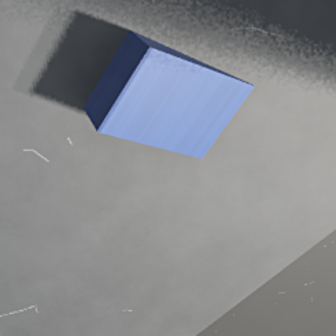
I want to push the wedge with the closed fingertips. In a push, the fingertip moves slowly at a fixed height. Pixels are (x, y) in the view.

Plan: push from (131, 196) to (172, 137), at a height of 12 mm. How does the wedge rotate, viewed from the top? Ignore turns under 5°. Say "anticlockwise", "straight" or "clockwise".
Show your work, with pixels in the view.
In the view, it goes mostly up.
The center of mass is at (156, 96).
The push's line passes right of the center of mass.
Pushing up, right of the center of mass, turns it counterclockwise.
Answer: anticlockwise
